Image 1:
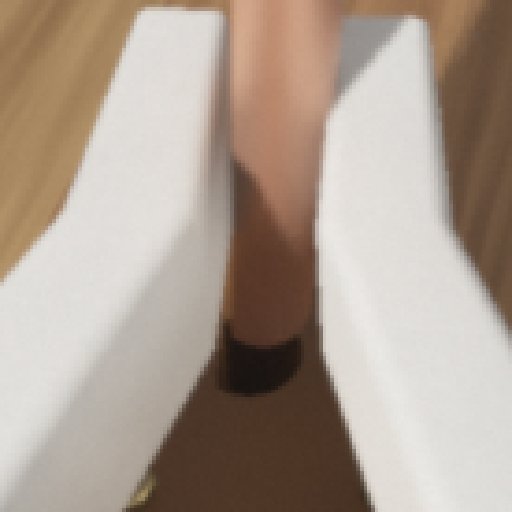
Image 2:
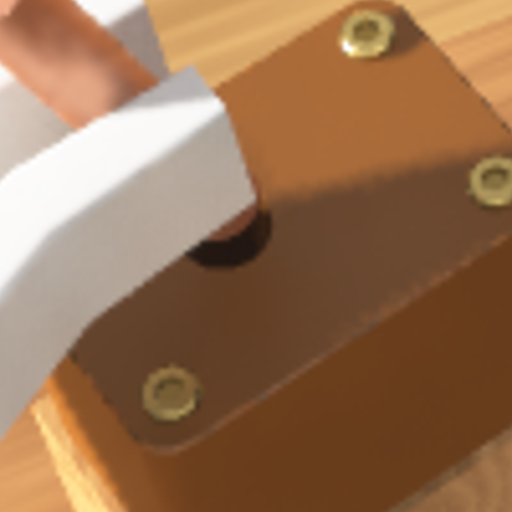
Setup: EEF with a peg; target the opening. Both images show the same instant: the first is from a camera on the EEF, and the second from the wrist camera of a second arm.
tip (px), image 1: (263, 303)
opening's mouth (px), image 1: (251, 354)
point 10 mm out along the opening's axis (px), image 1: (244, 286)
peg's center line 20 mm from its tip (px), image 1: (267, 204)
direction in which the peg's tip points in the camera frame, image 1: [-0.10, 0.47, 0.88]
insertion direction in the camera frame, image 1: [-0.01, 0.69, 0.72]
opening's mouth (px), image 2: (225, 228)
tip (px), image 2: (219, 200)
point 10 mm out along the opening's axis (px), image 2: (210, 177)
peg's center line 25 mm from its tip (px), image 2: (133, 120)
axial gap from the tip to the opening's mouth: 8.0 mm
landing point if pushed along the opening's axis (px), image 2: (231, 240)
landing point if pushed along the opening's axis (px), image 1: (267, 356)

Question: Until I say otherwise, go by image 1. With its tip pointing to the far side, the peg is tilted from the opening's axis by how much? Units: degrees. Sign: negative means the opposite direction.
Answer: 16

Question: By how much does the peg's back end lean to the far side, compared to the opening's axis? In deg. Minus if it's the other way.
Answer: -16

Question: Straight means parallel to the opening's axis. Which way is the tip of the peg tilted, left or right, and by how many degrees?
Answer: Left, 3 degrees

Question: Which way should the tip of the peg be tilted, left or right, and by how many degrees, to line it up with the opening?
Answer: Right, 3 degrees

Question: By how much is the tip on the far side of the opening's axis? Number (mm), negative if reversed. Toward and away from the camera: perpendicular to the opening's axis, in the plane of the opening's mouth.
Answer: -0.5

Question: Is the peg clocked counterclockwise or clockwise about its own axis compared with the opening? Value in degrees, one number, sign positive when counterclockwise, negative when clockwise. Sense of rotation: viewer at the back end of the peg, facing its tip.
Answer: -2

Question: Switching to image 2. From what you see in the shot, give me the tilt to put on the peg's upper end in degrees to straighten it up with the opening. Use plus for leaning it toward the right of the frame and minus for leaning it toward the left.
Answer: 13°

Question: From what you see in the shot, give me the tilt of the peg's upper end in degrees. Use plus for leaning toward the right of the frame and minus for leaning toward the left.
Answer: -13°
